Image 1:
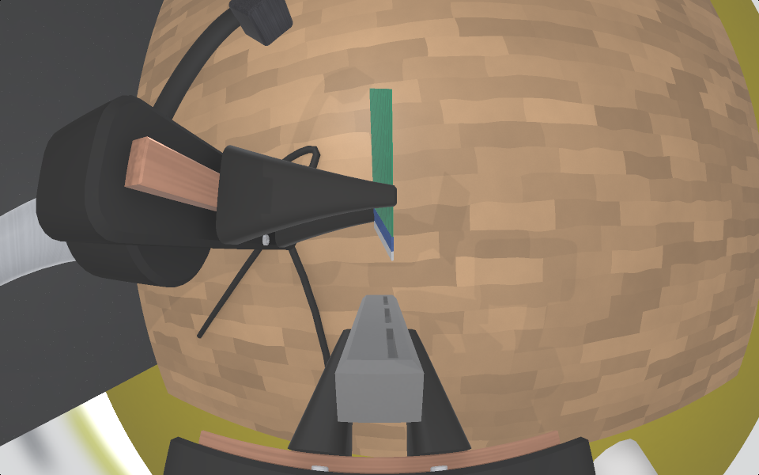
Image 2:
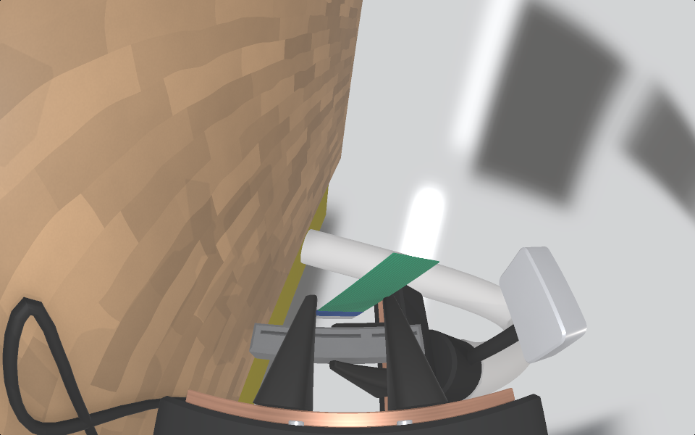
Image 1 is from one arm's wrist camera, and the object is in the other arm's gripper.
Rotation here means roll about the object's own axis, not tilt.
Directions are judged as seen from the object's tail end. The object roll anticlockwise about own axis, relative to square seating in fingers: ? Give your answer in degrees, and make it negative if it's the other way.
14
